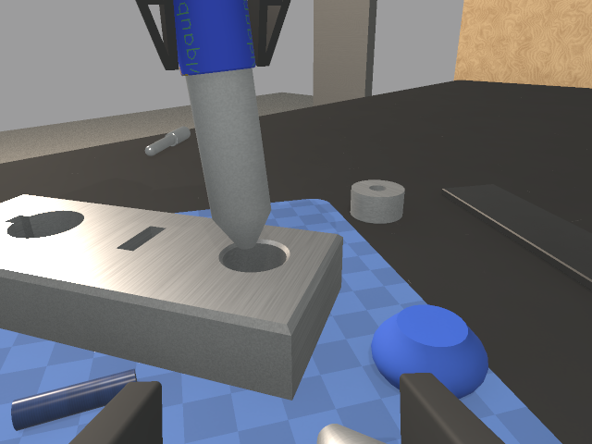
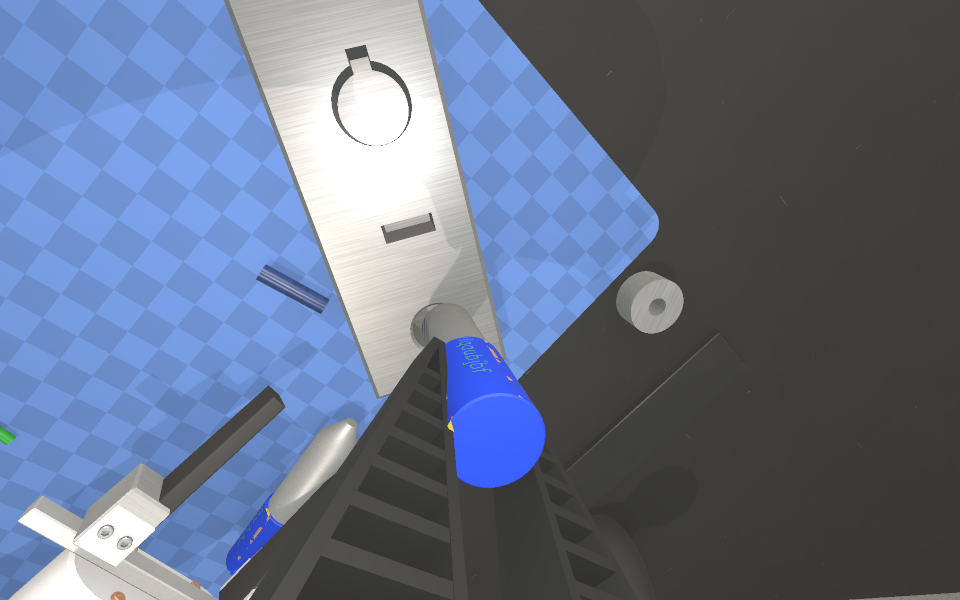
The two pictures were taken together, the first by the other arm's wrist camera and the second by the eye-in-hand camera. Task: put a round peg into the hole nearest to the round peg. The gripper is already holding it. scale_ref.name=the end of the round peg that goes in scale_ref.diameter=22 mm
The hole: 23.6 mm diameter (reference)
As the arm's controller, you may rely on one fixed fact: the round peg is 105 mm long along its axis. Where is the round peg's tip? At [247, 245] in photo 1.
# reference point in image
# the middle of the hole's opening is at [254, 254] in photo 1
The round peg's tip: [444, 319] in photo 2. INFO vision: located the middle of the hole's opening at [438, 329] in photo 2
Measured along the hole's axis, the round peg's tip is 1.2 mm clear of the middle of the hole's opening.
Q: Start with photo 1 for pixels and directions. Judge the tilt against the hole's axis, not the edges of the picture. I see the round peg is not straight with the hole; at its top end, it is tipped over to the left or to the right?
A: It is tipped to the left.
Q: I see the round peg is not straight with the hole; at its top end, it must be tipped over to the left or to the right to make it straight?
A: It must be tipped to the right.
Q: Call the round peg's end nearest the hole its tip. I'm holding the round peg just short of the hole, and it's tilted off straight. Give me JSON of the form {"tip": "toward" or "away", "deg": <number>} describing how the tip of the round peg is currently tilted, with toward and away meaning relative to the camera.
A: {"tip": "toward", "deg": 4}
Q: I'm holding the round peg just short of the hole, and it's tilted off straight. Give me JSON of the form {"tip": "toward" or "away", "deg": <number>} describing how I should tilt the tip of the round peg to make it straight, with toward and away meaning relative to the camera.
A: {"tip": "away", "deg": 4}
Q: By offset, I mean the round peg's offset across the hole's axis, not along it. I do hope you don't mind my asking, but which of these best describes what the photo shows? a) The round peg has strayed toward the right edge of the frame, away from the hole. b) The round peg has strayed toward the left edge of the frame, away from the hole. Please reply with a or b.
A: b
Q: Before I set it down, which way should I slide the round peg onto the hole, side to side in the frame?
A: Right
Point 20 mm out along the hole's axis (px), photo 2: [444, 348]
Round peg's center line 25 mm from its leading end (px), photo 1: [236, 182]
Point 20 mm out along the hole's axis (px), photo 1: [251, 203]
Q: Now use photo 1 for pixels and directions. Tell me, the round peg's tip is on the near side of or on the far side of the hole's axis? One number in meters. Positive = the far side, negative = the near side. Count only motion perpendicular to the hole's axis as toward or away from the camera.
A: +0.0053
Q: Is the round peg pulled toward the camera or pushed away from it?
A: pushed
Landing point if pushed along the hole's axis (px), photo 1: [247, 248]
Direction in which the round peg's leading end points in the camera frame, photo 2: [-0.19, -0.23, 0.95]
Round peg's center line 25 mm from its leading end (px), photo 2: [451, 336]
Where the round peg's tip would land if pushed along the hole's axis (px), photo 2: [443, 318]
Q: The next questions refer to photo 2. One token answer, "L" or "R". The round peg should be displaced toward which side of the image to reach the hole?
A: L
